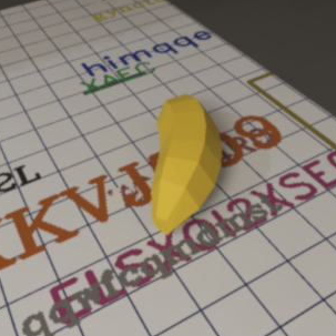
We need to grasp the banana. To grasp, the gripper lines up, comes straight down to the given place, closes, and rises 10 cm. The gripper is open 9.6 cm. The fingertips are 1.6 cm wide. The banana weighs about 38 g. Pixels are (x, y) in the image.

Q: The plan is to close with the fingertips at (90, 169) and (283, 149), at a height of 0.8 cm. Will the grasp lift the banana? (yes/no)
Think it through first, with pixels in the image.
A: Way in: clear.
The fingers overlap it by 1.8 cm from their tips.
Width at the pads: 3.2 cm
Once gripped, the pads press on it about 5° from head-on.
Weight: about 38 g
Center of mass: (185, 149), 0.4 cm horizontally from the middle of where it's gripped
The pads can hold that.
Answer: yes
